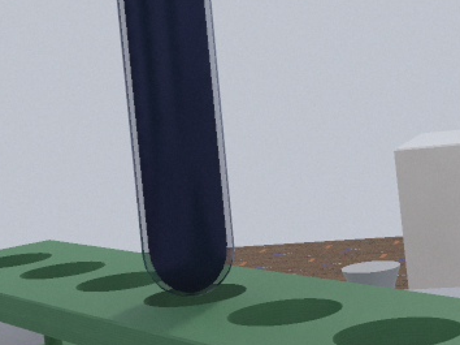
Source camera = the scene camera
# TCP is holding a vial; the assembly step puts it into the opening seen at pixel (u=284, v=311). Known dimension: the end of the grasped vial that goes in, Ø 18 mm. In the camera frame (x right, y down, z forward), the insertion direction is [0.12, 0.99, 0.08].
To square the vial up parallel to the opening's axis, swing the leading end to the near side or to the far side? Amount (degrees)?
0°

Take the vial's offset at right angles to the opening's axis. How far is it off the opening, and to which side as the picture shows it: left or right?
16.4 mm to the left

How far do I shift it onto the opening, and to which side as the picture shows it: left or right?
16.4 mm to the right

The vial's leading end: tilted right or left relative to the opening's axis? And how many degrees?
left, 1°

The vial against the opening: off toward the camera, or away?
away

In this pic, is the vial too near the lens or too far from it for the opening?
Too far
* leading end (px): (192, 295)
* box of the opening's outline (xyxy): [227, 298, 342, 326]
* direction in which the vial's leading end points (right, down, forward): [0.09, 0.99, 0.08]
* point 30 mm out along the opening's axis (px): (264, 141)
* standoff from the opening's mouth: 0.2 mm
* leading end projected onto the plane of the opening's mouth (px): (192, 296)
